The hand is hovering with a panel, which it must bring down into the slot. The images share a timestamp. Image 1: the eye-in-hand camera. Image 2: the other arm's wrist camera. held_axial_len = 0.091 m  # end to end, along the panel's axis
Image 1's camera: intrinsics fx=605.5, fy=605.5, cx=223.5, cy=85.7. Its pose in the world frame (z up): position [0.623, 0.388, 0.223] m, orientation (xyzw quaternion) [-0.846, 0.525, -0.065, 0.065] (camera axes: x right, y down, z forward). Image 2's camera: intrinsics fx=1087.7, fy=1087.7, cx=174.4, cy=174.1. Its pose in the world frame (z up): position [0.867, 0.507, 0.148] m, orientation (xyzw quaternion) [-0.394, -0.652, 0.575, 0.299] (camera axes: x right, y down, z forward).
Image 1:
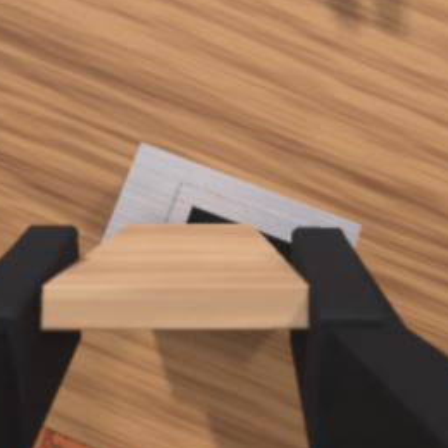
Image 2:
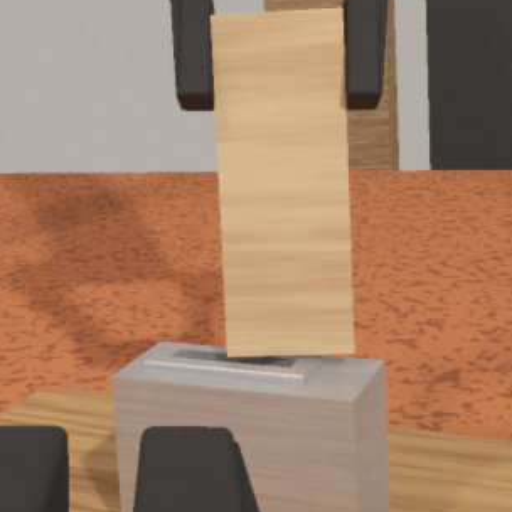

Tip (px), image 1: (190, 233)
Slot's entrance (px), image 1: (247, 239)
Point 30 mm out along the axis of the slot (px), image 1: (257, 248)
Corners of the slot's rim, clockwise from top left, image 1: (192, 205), (310, 250), (302, 273), (183, 228)
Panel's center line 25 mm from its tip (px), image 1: (188, 244)
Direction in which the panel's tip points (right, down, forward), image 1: [-0.03, 0.14, 0.99]
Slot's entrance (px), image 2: (232, 358)
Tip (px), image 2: (290, 352)
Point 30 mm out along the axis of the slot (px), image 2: (226, 250)
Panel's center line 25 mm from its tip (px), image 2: (286, 261)
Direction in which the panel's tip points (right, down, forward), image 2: [0.05, 0.99, 0.12]
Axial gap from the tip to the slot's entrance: 1.5 mm
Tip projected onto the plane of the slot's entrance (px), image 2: (290, 358)
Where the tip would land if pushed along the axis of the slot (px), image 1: (190, 233)
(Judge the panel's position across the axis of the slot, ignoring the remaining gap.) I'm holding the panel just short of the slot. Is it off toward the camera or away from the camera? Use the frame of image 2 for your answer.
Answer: It's off toward the camera.
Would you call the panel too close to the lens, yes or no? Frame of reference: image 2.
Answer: Yes
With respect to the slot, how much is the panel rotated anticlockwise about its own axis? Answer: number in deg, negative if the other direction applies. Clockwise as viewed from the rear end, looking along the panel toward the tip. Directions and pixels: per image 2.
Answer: 20
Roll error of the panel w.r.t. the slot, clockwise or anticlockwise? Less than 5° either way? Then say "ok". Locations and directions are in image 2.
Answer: Anticlockwise
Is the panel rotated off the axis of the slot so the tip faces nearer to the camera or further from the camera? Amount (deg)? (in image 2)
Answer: 2° nearer
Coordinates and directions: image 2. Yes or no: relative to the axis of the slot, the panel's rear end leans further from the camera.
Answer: Yes
